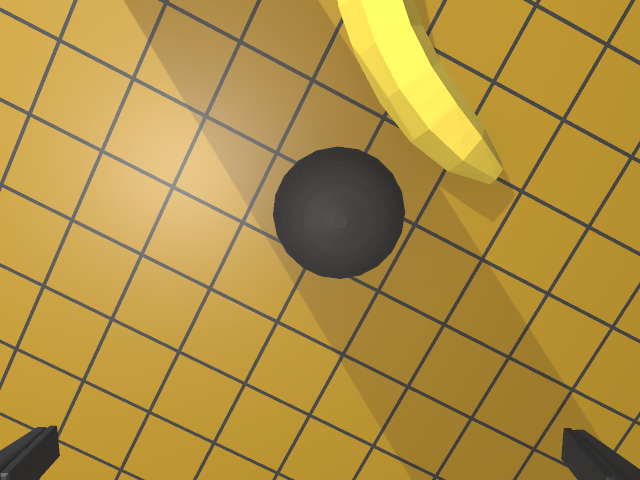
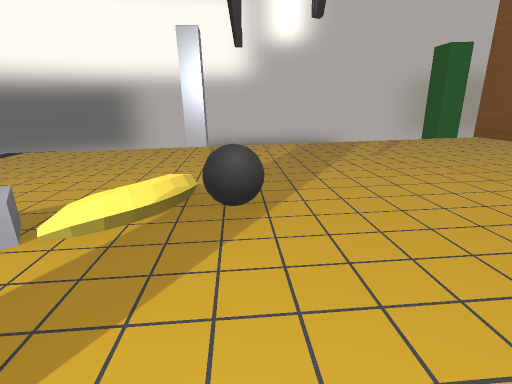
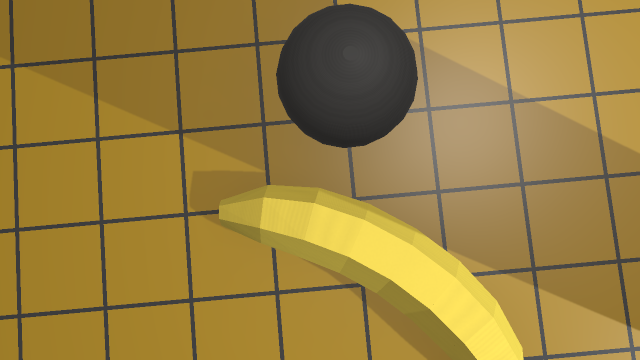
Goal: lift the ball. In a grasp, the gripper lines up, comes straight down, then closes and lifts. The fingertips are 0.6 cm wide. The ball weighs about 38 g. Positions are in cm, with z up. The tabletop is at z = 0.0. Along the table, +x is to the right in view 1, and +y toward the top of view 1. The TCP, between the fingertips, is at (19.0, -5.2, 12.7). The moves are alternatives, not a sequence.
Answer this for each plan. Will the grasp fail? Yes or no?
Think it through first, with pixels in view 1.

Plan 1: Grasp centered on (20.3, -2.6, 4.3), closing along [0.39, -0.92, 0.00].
Open fingertips: (300, 105) and (405, 355)
Their height above the table: 4.3 cm
Way in: clear.
The fingers overlap it by 0.6 cm from their tips.
They meet a corner or a slope.
That's too steep for friction to hold.
Answer: Yes

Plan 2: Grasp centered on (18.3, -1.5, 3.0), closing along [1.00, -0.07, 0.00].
Open fingertips: (173, 194) and (430, 211)
Their height above the table: 3.0 cm
Way in: clear.
The fingers overlap it by 1.9 cm from their tips.
Width at the pads: 4.7 cm
Once gripped, the pads press on it about 10° from head-on.
Weight: about 38 g
Center of mass: (338, 213), 0.4 cm horizontally from the middle of where it's gripped
The pads can hold that.
Answer: No

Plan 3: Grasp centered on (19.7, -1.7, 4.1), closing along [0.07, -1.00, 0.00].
Open fingertips: (329, 69) and (347, 340)
Their height above the table: 4.1 cm
Way in: clear.
The fingers overlap it by 0.9 cm from their tips.
They meet a corner or a slope.
That's too steep for friction to hold.
Answer: Yes

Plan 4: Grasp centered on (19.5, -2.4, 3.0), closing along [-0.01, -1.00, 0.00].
Open fingertips: (330, 348) and (335, 94)
Their height above the table: 3.0 cm
Way in: clear.
The fingers overlap it by 1.9 cm from their tips.
Width at the pads: 4.7 cm
Once gripped, the pads press on it about 10° from head-on.
Weight: about 38 g
Center of mass: (338, 213), 0.2 cm horizontally from the middle of where it's gripped
The pads can hold that.
Answer: No

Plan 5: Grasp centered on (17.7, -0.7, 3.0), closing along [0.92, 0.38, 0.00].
Open fingertips: (168, 228) and (406, 129)
Their height above the table: 3.0 cm
Way in: clear.
The fingers overlap it by 1.4 cm from their tips.
They only catch its edge, so the first finger pushes it aside.
Answer: Yes

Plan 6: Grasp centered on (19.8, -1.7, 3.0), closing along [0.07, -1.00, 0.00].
Open fingertips: (331, 73) and (348, 329)
Their height above the table: 3.0 cm
Way in: clear.
The fingers overlap it by 2.0 cm from their tips.
Width at the pads: 4.7 cm
Once gripped, the pads press on it about 10° from head-on.
Weight: about 38 g
Center of mass: (338, 213), 0.1 cm horizontally from the middle of where it's gripped
The pads can hold that.
Answer: No

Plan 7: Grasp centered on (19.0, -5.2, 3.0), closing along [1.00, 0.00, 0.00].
Open fingertips: (194, 298) and (443, 298)
Their height above the table: 3.0 cm
Way in: clear.
Between the pads: nothing. They close 0.5 cm to the side of it.
Answer: Yes

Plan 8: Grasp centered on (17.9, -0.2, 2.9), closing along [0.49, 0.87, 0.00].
Open fingertips: (229, 274) and (353, 46)
Their height above the table: 2.9 cm
Way in: clear.
The fingers overlap it by 0.7 cm from their tips.
They only catch its edge, so the first finger pushes it aside.
Answer: Yes
